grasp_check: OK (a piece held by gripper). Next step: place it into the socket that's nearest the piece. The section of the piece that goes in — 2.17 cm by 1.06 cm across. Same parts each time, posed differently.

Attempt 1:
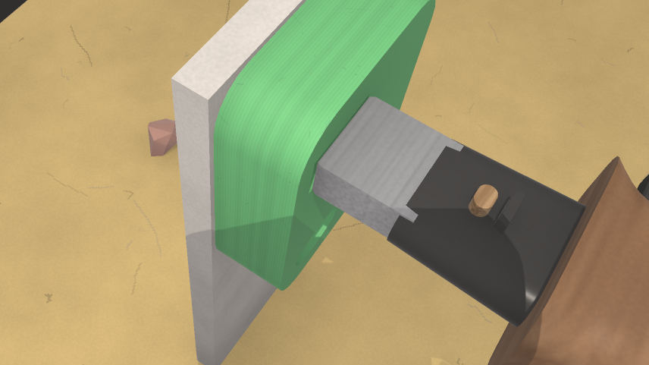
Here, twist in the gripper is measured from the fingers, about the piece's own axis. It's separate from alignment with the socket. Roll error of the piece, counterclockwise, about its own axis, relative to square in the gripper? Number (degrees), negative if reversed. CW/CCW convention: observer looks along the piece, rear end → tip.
0
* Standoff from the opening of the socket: 0.1 mm

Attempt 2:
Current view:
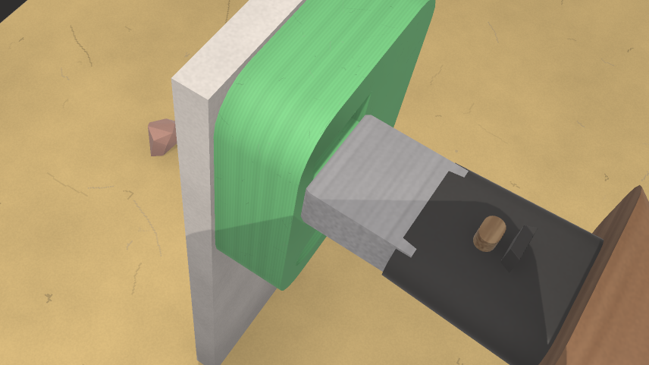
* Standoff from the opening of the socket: 3.9 mm
